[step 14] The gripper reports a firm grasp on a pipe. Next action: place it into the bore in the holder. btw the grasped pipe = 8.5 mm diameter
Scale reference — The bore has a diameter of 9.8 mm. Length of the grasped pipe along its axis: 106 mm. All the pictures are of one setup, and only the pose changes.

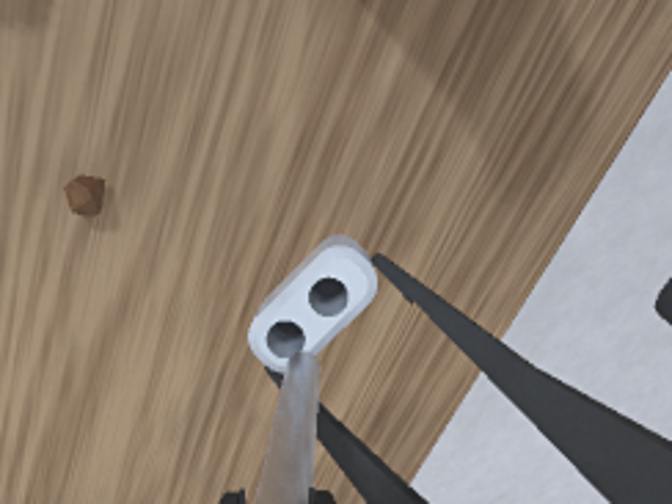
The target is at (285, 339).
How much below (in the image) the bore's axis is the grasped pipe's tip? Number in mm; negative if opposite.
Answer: 6.8
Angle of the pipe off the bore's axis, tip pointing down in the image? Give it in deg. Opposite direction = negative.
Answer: -0.1
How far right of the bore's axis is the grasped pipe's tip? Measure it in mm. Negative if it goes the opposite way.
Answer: 4.5
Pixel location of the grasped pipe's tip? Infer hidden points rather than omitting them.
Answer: (303, 367)
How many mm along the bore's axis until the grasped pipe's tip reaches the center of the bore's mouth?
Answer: Unclear from nearly end-on: roughly 0 to 10 mm. A side view would settle it.

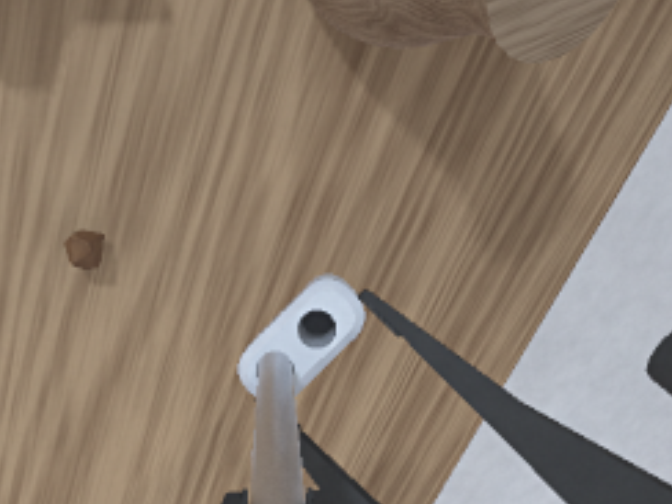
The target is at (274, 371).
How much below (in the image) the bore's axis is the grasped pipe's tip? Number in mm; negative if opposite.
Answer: -1.4
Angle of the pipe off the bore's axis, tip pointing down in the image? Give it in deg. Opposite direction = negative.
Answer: -5.7
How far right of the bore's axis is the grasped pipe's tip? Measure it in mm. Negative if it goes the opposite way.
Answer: 0.2
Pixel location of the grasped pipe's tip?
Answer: (275, 367)
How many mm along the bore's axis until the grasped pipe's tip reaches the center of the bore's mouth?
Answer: Unclear from nearly end-on: roughly 0 to 11 mm. A side view would settle it.

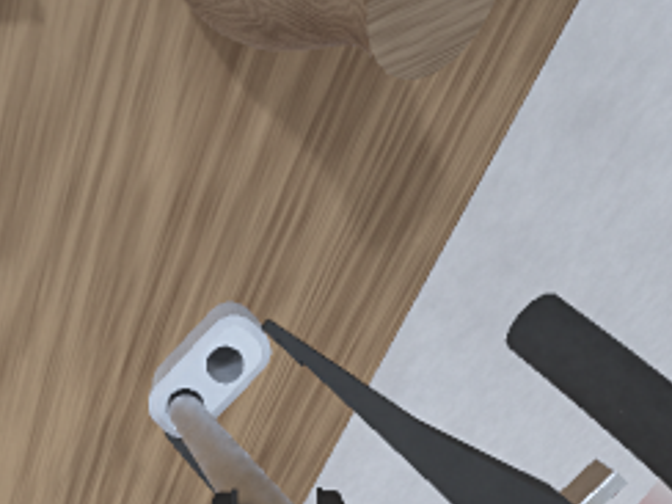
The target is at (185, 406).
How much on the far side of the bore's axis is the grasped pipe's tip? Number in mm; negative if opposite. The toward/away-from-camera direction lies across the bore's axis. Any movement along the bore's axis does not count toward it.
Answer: -0.3
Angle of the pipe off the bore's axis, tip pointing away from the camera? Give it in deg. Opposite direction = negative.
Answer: 5.2
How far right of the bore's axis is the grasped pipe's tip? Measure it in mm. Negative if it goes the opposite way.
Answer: 0.0
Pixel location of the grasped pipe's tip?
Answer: (185, 411)
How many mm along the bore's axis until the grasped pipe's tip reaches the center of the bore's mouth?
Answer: Unclear at this size: roughly 0 to 14 mm. A closer look would help.

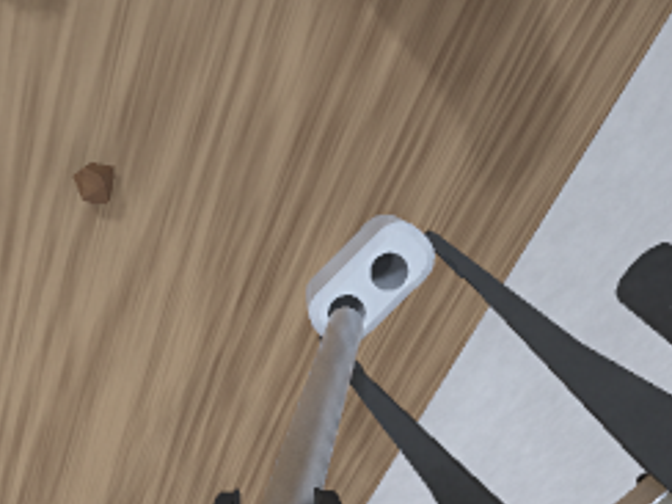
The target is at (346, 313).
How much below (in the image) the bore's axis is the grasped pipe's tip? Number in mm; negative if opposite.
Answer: 0.0
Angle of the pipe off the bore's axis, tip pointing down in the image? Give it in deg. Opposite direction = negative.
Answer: -8.0
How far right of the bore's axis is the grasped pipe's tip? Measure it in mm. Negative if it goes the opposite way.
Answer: -1.4
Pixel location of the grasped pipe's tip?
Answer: (345, 324)
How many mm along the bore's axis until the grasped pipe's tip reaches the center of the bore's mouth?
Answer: Unclear from nearly end-on: roughly 0 to 21 mm. A side view would settle it.

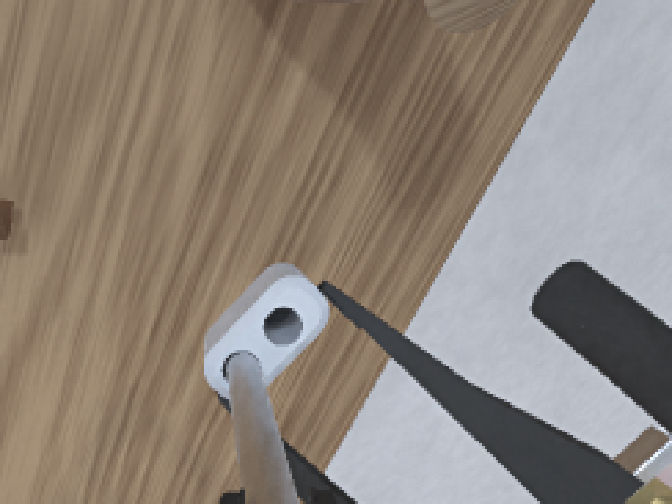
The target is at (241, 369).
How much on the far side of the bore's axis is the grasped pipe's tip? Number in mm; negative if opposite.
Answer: -0.3
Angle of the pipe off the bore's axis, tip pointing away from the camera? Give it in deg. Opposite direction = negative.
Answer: -0.2
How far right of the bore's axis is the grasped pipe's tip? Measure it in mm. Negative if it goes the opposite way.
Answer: 0.4
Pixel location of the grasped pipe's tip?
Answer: (243, 369)
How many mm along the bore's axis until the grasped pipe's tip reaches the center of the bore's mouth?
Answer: Unclear at this size: roughly 0 to 10 mm. A closer look would help.

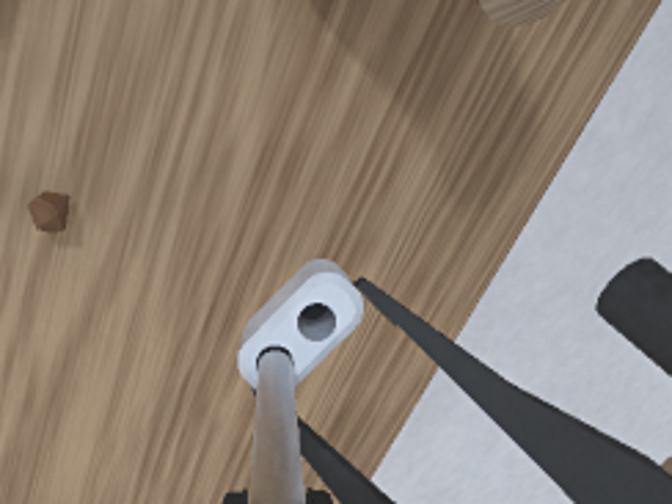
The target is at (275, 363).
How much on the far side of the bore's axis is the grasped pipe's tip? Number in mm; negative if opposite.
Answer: 0.0
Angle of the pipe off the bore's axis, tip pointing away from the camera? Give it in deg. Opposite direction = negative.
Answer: 0.0
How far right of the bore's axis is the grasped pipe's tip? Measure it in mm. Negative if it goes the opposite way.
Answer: 0.0
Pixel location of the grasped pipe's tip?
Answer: (275, 367)
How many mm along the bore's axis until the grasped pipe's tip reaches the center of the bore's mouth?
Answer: Unclear at this size: roughly 0 to 12 mm. A closer look would help.

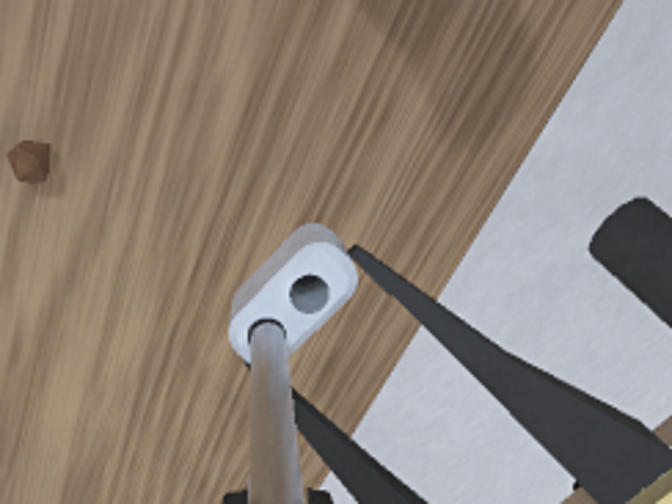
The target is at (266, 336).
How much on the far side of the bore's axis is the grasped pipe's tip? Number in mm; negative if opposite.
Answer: 0.2
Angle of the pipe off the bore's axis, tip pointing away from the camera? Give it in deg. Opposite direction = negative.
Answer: 0.1
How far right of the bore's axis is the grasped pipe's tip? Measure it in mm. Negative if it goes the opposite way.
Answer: 0.3
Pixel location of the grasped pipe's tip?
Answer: (268, 339)
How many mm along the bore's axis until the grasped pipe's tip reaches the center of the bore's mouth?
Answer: 1.5 mm

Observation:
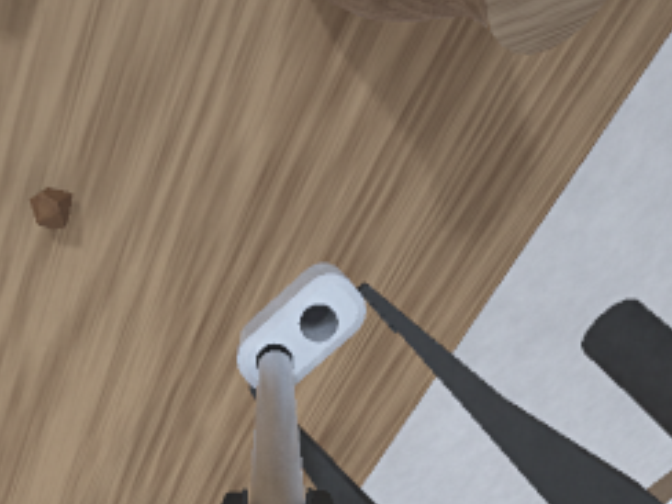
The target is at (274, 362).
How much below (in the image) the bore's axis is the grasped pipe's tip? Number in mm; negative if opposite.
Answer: 0.4
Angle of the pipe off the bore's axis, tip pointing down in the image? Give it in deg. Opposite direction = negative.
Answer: -1.9
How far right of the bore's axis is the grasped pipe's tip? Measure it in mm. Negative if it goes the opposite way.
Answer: 0.1
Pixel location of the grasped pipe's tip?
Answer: (275, 367)
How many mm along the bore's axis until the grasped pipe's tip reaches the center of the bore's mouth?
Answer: Unclear from nearly end-on: roughly 0 to 12 mm. A side view would settle it.
